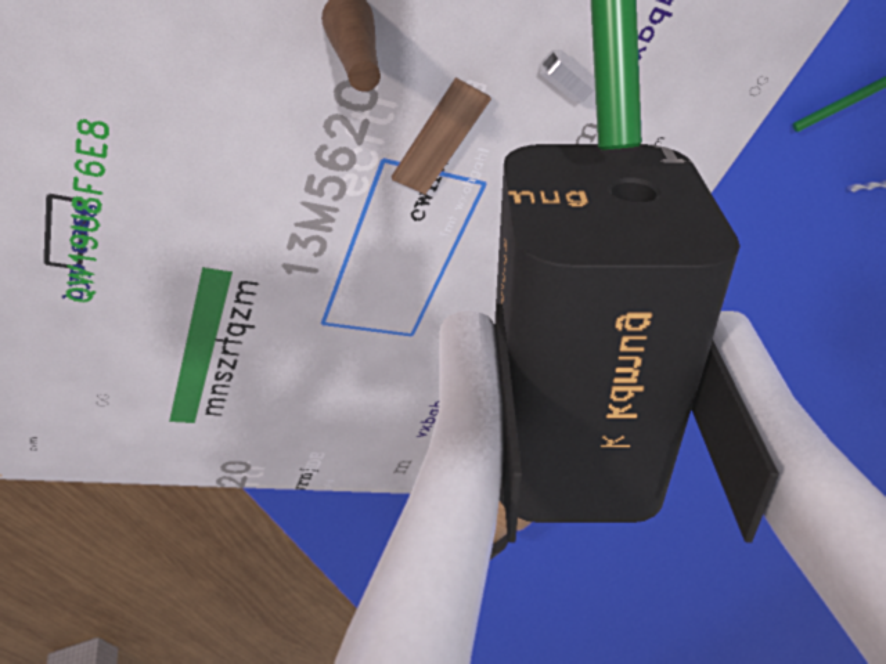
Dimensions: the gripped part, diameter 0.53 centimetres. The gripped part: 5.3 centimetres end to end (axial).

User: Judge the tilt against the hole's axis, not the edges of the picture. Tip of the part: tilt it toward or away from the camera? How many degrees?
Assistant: Away, 23°

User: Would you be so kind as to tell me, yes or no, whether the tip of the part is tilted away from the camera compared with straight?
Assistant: No
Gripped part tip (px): [620, 148]
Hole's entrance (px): [634, 189]
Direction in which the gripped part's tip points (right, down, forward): [0.10, 0.97, 0.23]
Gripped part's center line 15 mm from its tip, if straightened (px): [640, 19]
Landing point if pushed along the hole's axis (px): [613, 189]
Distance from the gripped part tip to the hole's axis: 0.003 m
